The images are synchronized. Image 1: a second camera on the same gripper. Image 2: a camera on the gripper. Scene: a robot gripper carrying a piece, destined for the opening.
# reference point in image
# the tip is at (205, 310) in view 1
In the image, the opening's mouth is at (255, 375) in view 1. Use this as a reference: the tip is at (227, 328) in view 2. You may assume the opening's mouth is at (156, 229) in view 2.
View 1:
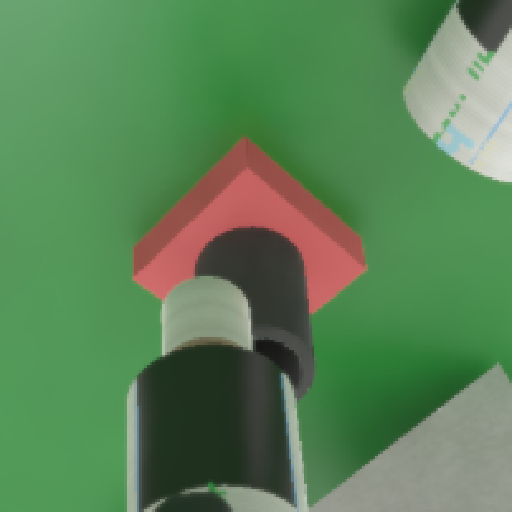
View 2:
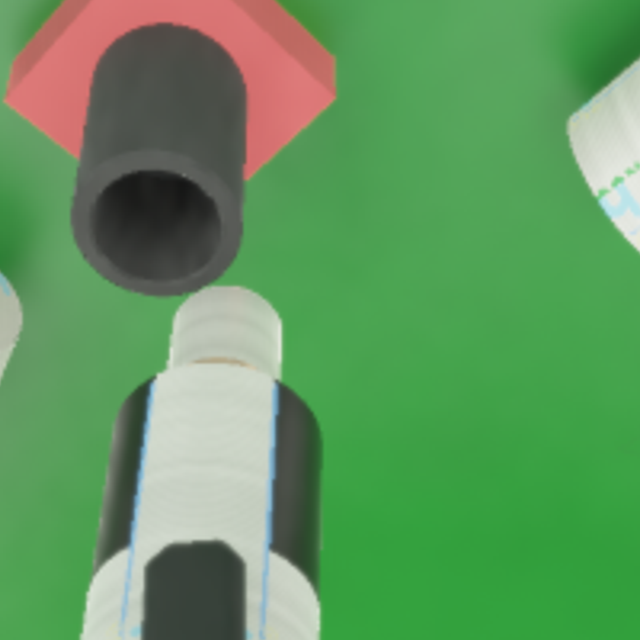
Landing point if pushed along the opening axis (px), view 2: (227, 326)
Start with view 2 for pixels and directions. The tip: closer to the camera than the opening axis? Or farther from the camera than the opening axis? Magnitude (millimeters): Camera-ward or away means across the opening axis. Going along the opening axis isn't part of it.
Farther, 10.3 mm
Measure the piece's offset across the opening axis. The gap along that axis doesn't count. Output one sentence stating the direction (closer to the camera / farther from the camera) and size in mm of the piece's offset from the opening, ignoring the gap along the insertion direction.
The piece is 10.3 mm farther from the camera.
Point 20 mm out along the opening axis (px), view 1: (263, 490)
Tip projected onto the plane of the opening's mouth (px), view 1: (205, 308)
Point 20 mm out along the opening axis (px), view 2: (141, 382)
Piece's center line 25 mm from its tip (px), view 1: (214, 465)
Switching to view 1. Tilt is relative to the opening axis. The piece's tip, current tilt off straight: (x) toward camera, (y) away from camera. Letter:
x
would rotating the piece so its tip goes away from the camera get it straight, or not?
yes
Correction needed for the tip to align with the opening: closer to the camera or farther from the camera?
Farther
